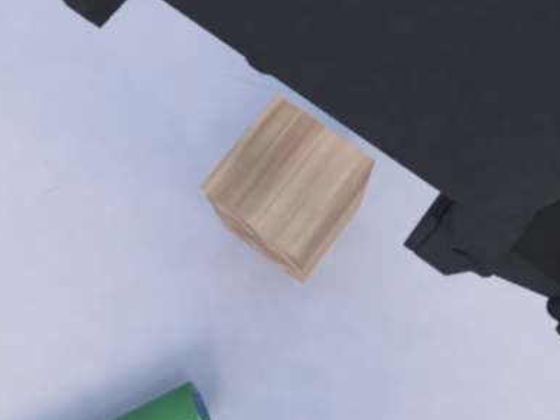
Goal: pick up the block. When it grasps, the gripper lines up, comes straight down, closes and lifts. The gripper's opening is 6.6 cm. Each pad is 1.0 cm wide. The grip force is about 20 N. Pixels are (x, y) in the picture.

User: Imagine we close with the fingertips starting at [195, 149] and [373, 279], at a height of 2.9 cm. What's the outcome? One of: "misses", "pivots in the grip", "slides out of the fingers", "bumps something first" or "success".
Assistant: success
